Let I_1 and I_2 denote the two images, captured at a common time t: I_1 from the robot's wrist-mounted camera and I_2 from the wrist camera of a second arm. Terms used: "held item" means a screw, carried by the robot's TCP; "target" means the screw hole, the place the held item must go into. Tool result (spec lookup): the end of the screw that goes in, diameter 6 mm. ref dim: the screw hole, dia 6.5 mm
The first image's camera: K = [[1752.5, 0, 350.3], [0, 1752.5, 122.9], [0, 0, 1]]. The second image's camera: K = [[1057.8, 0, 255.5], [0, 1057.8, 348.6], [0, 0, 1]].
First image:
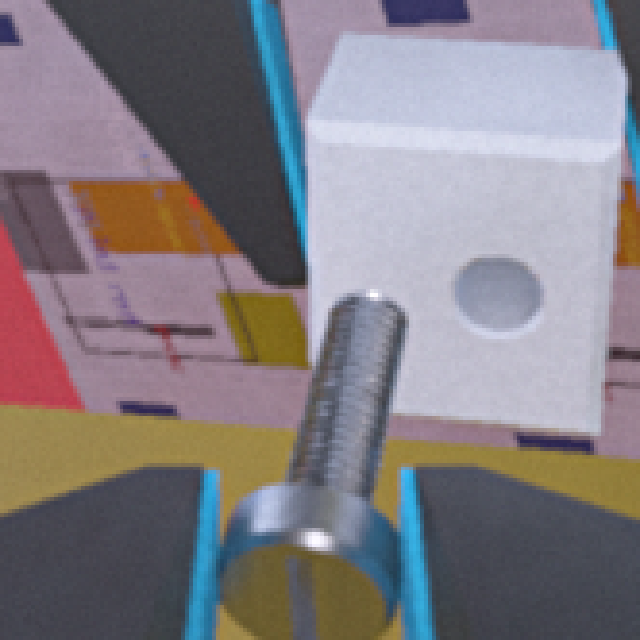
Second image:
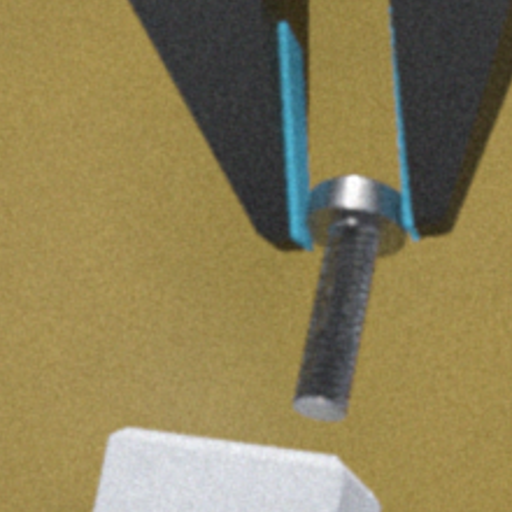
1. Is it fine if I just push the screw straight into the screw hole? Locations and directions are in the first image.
No. Tilt the screw's tail end 8 deg closer to the camera, pivoting on its tip. Shift the screw 8.8 mm right. Then slide it straight in.
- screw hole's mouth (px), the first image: [497, 298]
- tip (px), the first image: [368, 320]
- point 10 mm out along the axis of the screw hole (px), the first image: [484, 376]
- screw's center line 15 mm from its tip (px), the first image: [332, 475]
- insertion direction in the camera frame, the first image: [0.17, -0.46, 0.87]
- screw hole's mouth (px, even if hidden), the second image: [230, 459]
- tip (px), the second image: [319, 411]
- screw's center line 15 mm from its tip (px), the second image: [344, 281]
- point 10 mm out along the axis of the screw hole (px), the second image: [247, 367]
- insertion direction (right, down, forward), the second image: [-0.17, 0.96, -0.23]
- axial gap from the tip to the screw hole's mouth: 6.0 mm
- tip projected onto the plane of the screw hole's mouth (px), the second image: [309, 469]
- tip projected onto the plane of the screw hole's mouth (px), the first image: [381, 275]
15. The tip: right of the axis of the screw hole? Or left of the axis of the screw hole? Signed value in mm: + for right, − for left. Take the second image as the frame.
8.2
